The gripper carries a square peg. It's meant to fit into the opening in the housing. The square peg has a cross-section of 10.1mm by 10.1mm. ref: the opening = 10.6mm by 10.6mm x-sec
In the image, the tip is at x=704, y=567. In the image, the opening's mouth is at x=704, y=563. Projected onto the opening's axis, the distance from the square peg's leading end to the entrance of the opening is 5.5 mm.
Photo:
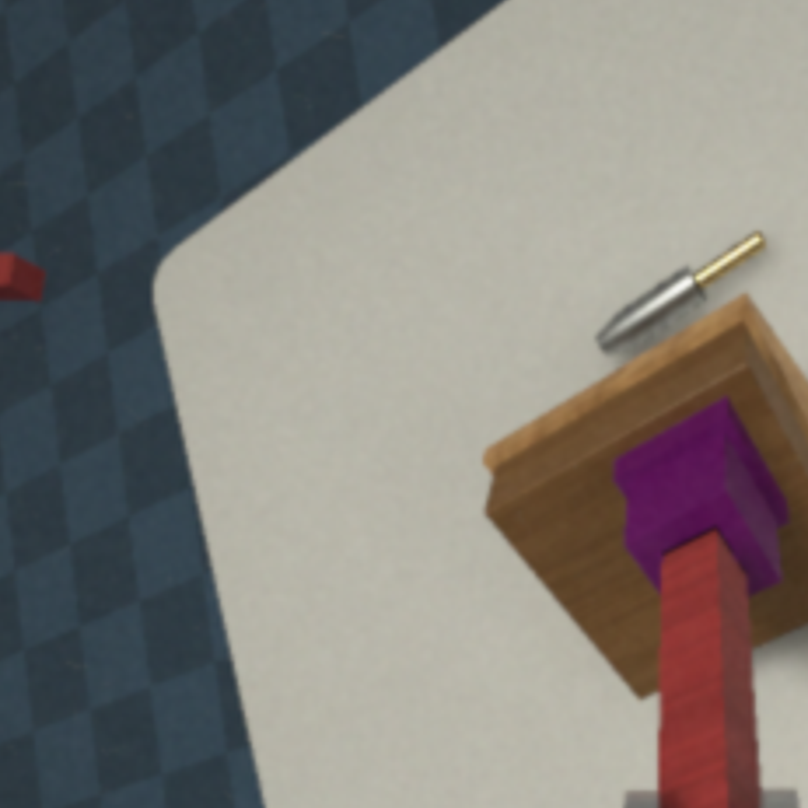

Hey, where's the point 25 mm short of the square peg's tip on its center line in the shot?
x=707, y=665
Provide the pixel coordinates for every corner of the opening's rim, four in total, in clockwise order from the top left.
x=661, y=553, x=716, y=525, x=746, y=573, x=693, y=599
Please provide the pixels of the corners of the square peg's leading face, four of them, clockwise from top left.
x=662, y=557, x=716, y=530, x=746, y=576, x=693, y=602
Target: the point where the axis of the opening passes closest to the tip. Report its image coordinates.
x=704, y=582
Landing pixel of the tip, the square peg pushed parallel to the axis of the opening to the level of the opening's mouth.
x=704, y=548
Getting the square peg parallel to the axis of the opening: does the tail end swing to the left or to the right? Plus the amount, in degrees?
0 deg
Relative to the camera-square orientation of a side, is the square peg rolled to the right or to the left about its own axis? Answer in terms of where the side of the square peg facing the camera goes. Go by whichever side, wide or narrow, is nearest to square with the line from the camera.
left
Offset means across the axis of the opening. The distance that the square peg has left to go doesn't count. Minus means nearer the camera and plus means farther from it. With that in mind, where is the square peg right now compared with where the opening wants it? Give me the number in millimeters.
-3 mm
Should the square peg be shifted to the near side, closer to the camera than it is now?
No
